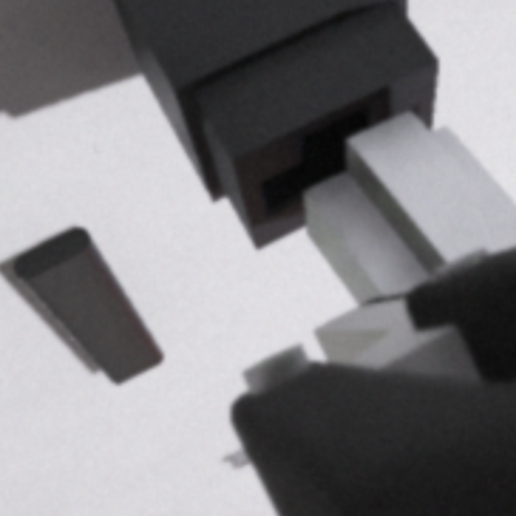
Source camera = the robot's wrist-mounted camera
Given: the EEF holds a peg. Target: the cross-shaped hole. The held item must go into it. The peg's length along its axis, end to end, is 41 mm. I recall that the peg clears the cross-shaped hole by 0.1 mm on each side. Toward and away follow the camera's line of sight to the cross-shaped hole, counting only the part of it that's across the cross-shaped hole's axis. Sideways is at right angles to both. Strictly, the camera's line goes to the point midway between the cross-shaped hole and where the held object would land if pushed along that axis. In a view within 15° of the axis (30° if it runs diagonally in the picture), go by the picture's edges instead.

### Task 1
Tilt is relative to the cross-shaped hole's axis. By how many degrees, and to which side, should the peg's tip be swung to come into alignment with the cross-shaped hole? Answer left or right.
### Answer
6 degrees, right
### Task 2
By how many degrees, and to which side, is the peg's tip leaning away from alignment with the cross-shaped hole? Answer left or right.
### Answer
6 degrees, left
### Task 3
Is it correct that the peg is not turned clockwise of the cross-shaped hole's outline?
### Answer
No
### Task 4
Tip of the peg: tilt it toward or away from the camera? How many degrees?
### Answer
Toward, 8°
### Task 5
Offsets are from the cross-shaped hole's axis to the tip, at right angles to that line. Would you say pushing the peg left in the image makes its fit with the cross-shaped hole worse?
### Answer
No
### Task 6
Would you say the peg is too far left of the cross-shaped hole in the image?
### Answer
No
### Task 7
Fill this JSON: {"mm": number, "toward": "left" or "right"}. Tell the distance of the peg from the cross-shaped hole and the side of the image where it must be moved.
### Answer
{"mm": 2.6, "toward": "left"}
